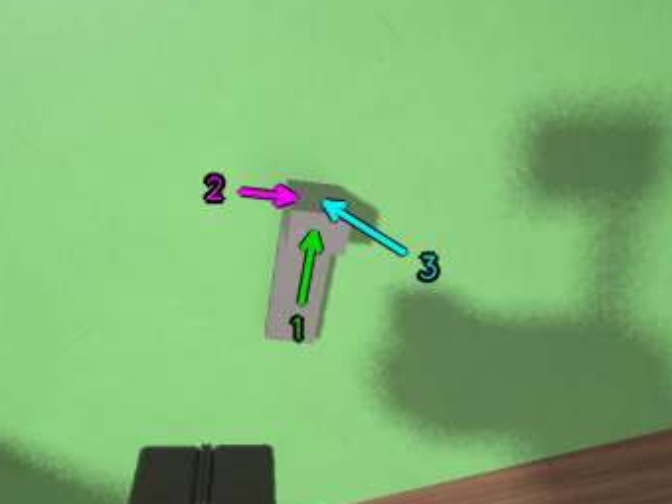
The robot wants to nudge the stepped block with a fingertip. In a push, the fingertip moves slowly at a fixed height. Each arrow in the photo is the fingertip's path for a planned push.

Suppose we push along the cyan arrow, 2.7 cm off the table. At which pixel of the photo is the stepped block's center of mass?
(306, 248)

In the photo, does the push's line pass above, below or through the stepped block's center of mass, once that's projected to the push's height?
Above it

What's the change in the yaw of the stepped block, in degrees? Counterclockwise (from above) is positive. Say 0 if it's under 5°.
33
